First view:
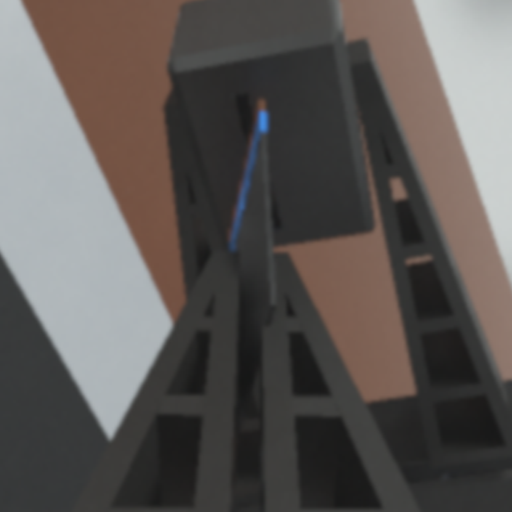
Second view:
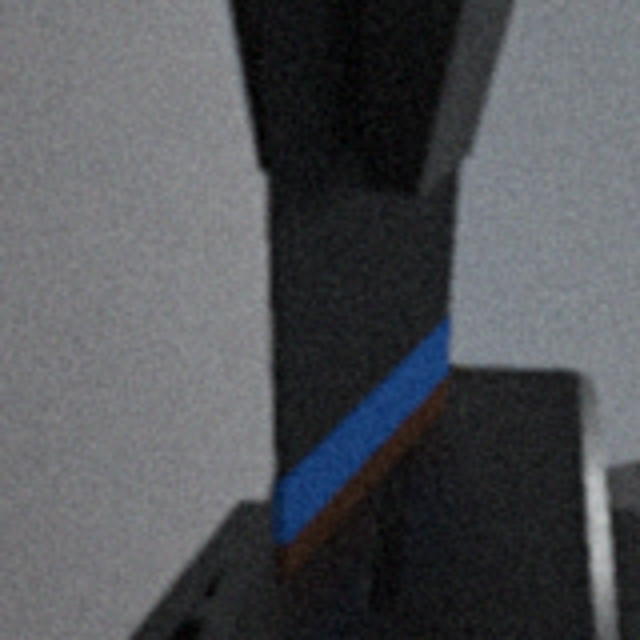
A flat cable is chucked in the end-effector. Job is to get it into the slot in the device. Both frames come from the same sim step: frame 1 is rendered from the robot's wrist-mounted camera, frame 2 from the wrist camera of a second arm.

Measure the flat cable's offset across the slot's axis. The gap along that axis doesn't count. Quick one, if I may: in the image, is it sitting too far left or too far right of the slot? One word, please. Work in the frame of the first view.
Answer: left

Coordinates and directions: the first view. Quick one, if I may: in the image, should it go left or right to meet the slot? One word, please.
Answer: right

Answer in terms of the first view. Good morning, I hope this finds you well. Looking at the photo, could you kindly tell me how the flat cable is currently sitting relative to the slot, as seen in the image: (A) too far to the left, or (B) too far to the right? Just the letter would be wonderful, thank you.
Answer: A

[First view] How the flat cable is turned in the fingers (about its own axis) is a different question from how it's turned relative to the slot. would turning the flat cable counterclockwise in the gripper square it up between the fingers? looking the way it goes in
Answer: yes

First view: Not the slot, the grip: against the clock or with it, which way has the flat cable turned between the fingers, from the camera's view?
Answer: with

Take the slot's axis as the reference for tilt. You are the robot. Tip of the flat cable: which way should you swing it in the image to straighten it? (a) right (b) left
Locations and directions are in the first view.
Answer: a

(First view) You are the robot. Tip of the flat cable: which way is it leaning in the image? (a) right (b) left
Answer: b

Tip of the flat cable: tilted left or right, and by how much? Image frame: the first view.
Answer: Left by 3°

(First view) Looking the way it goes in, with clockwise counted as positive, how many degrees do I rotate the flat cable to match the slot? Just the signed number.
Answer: -24

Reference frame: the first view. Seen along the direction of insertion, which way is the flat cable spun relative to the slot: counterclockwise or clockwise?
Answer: It's spun clockwise.

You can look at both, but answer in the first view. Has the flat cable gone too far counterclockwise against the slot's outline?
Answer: No
